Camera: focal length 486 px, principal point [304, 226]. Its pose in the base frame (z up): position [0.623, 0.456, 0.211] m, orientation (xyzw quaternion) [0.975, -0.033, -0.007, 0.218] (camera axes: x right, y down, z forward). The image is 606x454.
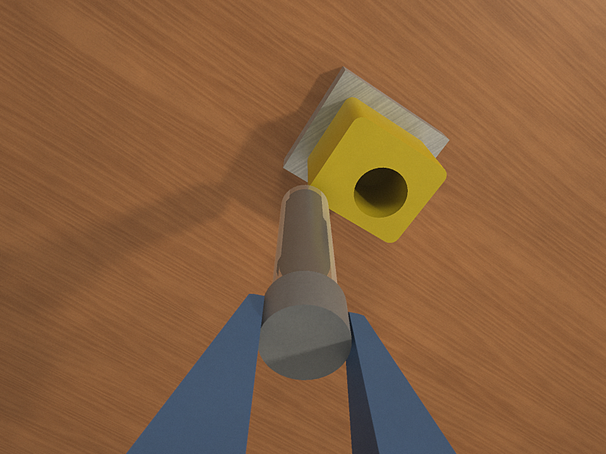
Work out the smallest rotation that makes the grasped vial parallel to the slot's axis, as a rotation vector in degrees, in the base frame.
[0, 0, 0]

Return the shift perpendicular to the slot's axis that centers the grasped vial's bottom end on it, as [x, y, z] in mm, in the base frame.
[27.3, 1.7, 0.0]

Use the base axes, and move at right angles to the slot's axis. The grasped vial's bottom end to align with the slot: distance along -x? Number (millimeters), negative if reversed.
-27.3

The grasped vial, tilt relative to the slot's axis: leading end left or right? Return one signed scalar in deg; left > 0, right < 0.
0

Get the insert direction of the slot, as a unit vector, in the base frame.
[0.00, 0.00, -1.00]
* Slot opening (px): [380, 193]
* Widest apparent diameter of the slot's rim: 54 px
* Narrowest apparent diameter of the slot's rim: 49 px
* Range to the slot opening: 17.6 cm
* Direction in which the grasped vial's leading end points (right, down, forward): [0.00, -0.43, 0.91]
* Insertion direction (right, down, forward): [0.00, -0.43, 0.91]
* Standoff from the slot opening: 3.3 mm
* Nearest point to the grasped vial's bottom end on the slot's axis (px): [382, 196]
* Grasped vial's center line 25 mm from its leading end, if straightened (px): [304, 237]
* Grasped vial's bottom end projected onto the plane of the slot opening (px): [304, 202]
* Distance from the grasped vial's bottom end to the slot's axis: 27.4 mm
